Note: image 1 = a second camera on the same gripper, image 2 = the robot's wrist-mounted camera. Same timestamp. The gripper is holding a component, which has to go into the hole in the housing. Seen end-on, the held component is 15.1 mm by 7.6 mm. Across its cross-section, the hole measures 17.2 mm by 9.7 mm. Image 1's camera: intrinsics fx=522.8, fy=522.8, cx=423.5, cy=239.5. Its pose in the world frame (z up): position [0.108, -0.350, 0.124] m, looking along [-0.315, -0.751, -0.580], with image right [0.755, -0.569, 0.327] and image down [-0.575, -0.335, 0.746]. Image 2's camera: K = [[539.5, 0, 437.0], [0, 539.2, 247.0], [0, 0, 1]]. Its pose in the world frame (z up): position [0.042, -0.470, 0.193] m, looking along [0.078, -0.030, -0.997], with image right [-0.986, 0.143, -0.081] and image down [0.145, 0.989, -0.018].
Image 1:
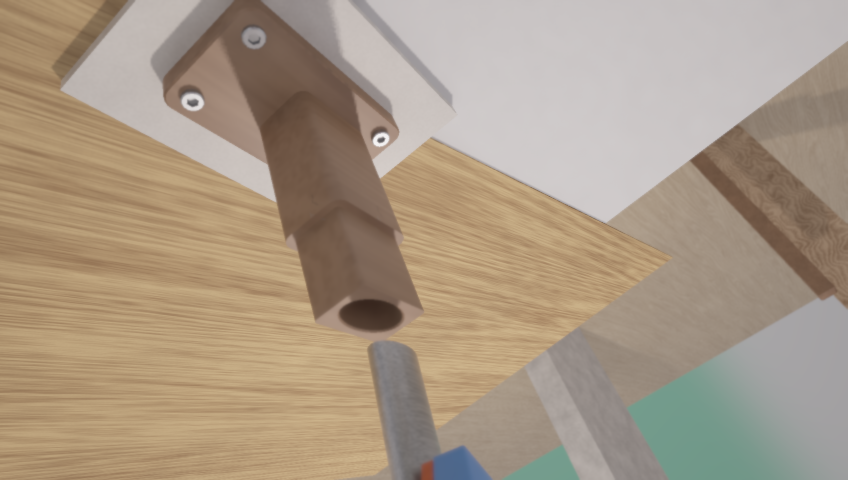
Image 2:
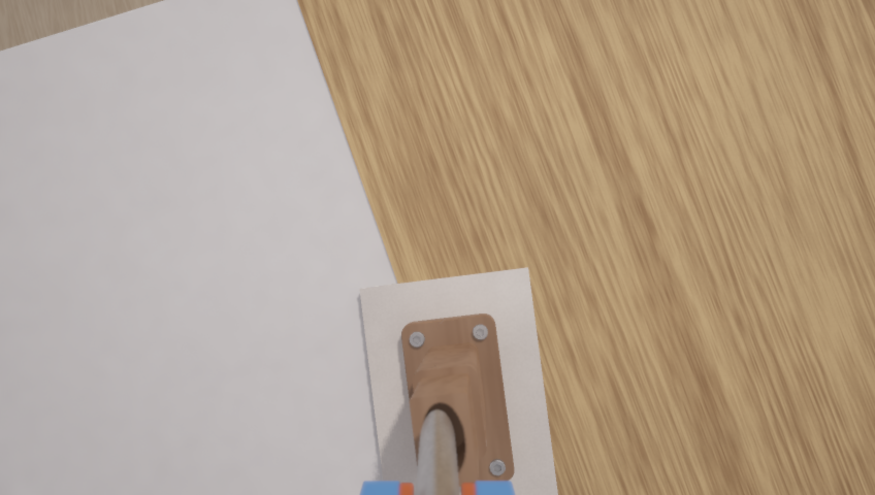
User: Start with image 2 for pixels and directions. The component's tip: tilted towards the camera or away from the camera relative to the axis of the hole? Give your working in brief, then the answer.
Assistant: Tip at [437, 444]
20 mm back along its center line: [437, 490]
If it were straight, that would be at [428, 484]
The difference has a component of 4.1 px away from the camera
At about 5.72 px/mm, that's 4.1 / 5.72 = 0.7 mm
Its back end leans asin(0.7 / 20) = 2° that way, so its tip points towards the camera
Answer: towards
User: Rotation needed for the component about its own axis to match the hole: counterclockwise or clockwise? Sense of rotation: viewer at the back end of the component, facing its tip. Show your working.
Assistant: Across its tip, its midline runs from [419, 444] to [455, 444]
Matched to the hole, that would run from [419, 447] to [455, 442]
So it's rolled about 7° clockwise
Answer: counterclockwise
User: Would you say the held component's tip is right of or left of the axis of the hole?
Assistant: left
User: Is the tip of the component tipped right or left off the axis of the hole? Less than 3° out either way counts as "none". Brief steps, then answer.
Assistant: Tip at [437, 444]
20 mm back along its center line: [437, 490]
If it were straight, that would be at [428, 484]
The difference has a component of 10.5 px right
At about 5.75 px/mm, that's 10.5 / 5.75 = 1.8 mm
Its back end leans asin(1.8 / 20) = 5° that way, so its tip points left
Answer: left
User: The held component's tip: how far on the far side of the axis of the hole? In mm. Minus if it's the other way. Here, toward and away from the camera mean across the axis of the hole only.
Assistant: -2.0
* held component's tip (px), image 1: [393, 354]
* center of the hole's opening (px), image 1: [372, 316]
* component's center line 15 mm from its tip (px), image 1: [409, 428]
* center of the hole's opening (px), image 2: [443, 441]
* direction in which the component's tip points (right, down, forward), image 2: [0.00, -0.04, 1.00]
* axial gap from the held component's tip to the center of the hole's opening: 8.6 mm
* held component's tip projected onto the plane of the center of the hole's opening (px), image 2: [440, 431]
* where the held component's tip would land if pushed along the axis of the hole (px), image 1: [380, 318]
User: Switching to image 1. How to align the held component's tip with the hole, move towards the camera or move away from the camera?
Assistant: towards
